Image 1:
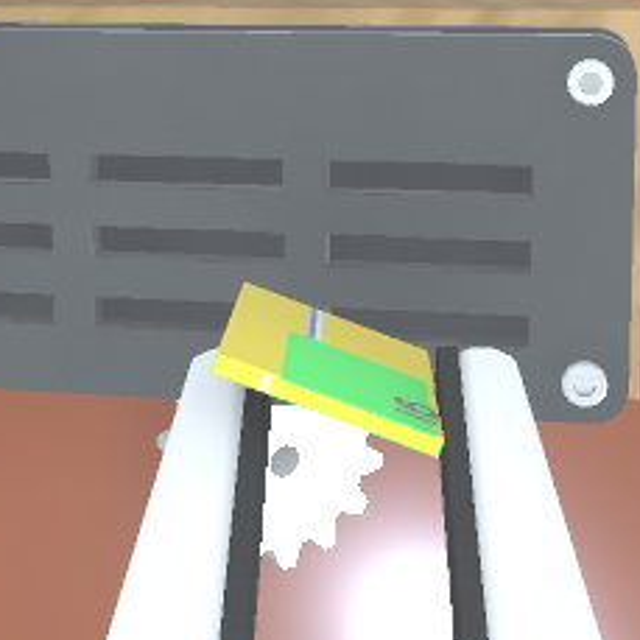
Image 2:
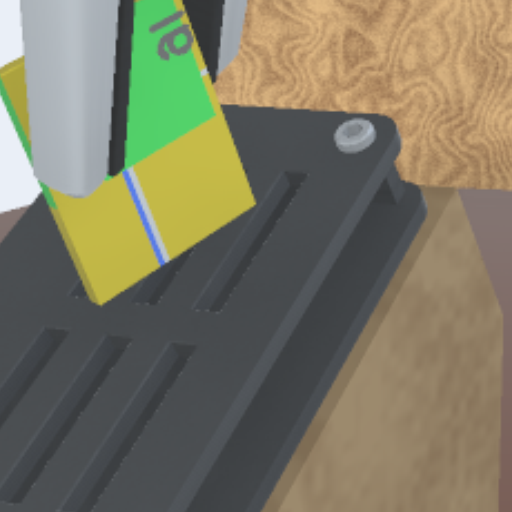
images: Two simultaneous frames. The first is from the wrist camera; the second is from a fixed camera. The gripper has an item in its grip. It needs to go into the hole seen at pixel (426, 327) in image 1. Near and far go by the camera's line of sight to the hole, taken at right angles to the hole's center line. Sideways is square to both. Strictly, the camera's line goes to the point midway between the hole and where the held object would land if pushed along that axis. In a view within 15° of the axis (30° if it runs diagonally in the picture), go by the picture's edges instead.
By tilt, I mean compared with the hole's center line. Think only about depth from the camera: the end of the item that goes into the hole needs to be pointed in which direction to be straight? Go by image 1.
Toward the camera

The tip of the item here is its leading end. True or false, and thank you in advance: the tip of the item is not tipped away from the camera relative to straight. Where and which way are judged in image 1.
False

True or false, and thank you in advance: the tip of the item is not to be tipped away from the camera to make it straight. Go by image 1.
True

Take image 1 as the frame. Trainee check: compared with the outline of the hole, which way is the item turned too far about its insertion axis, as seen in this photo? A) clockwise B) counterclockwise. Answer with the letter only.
A

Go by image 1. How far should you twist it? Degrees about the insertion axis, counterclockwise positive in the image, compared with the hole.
+21

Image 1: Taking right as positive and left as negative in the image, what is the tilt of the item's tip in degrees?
-7°

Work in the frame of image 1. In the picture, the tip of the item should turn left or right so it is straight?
right

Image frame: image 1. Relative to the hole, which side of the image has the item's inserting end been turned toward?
Left

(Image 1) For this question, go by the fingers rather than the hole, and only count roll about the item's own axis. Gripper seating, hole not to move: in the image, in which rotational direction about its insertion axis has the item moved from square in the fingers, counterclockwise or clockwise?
Clockwise

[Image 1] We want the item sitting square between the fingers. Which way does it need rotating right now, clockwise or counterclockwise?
It needs rotating counterclockwise, by 21°.

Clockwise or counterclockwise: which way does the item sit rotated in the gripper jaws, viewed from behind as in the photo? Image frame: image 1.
Clockwise

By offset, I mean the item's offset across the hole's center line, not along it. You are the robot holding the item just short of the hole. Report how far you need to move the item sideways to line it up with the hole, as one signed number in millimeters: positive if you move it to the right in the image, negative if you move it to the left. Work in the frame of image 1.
+10.6 mm

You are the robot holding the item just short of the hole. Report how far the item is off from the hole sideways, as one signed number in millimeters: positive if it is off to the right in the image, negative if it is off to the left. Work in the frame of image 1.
-10.6 mm

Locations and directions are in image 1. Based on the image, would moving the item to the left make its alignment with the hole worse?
Yes
